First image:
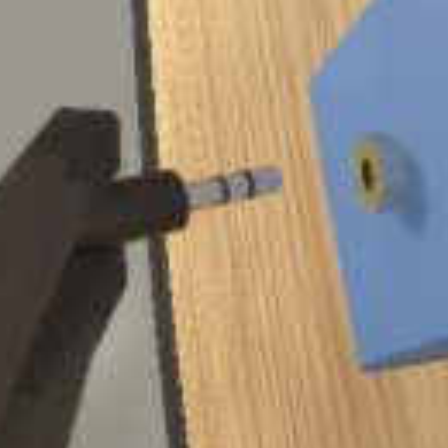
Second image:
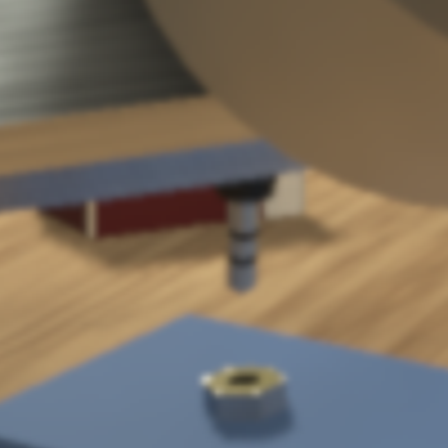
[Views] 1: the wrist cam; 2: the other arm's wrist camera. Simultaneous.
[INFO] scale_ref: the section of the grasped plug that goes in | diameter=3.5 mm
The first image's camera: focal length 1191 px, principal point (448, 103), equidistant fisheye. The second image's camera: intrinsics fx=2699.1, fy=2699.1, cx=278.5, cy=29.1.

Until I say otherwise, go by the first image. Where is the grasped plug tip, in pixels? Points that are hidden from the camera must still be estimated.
(277, 178)

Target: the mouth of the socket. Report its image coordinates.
(367, 174)

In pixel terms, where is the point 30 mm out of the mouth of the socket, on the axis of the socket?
(122, 201)

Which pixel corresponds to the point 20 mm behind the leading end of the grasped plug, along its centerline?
(127, 209)

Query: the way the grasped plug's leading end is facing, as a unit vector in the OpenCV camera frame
[0.74, -0.14, 0.66]

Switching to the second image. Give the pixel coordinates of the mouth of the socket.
(244, 380)

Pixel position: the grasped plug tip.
(241, 286)

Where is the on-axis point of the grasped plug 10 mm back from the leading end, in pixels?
(244, 215)

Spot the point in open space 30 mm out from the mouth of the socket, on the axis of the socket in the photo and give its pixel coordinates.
(222, 134)

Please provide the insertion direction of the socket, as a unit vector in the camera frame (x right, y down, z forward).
[0.08, 0.97, 0.24]

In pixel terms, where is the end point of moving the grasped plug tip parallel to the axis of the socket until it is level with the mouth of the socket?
(249, 378)

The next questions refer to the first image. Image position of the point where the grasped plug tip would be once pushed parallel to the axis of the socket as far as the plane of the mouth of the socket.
(366, 168)

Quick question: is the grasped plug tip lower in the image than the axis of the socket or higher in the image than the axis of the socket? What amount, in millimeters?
Higher, 0.8 mm

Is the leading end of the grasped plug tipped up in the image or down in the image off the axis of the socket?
Up

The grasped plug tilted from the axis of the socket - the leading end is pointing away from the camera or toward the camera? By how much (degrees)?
Away, 17 degrees

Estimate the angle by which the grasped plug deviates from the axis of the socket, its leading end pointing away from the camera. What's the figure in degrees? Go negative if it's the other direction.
+17

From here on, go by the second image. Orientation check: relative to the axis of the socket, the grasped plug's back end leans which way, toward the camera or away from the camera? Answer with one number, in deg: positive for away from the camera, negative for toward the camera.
-17

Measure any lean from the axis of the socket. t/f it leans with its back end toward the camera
true

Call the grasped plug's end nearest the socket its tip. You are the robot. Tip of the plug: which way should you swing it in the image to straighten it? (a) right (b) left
a

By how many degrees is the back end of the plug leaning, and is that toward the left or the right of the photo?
6°, toward the right.
